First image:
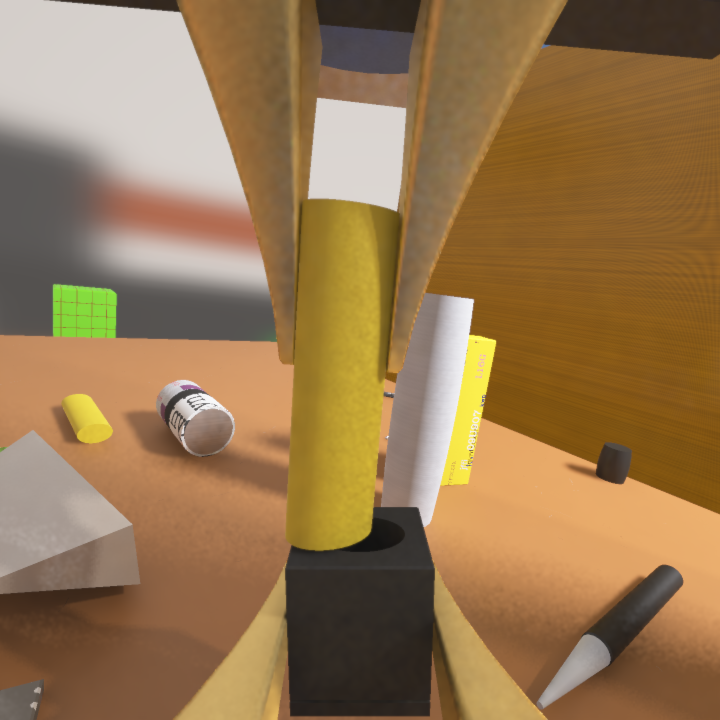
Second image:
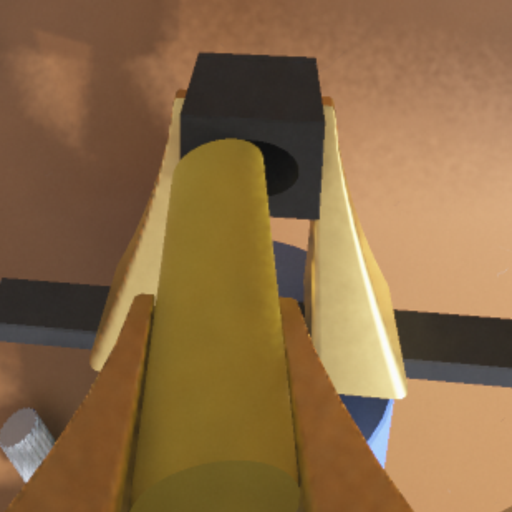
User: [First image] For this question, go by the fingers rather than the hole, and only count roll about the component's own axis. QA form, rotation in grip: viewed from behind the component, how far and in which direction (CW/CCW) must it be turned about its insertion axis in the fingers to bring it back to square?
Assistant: 25.5° CW
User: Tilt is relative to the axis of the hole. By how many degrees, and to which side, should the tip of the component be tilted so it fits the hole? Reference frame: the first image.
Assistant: 4.5° to the right
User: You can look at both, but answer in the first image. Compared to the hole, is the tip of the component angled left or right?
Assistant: Left.
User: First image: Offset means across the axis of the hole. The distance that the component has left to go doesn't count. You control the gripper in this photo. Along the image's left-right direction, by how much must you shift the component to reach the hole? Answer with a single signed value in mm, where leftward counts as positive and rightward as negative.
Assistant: -6 mm
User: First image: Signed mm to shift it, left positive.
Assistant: -6 mm
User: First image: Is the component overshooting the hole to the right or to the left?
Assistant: left
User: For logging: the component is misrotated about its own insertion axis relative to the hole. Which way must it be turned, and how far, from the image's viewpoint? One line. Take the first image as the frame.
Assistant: clockwise 25.5 degrees
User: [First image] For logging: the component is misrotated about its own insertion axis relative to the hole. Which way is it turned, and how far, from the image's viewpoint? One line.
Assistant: counterclockwise 25.5 degrees
